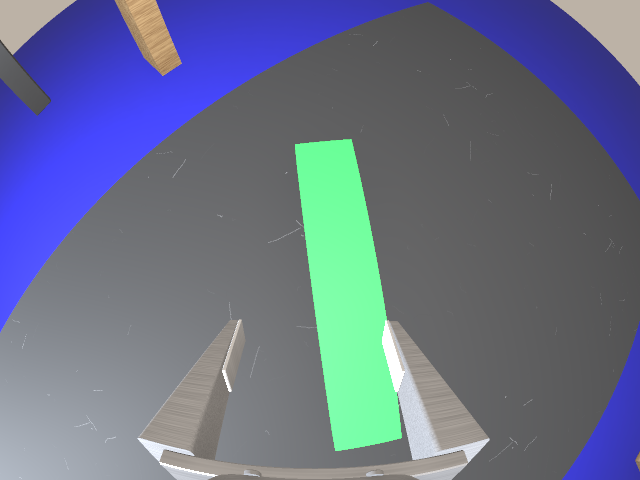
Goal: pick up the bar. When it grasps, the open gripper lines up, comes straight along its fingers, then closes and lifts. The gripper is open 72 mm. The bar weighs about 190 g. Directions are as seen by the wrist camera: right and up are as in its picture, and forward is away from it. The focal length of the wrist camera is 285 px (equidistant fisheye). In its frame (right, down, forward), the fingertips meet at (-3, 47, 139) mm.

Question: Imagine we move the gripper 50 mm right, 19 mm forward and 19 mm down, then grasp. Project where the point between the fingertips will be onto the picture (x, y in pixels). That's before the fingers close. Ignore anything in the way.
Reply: (398, 349)

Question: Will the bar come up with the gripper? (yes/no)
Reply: no

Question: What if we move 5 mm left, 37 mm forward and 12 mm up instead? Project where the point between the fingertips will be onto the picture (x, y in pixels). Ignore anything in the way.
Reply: (307, 295)

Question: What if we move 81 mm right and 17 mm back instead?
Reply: (475, 333)

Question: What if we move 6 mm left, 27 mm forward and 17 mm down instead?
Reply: (304, 343)

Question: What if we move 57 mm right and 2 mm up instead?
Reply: (421, 324)
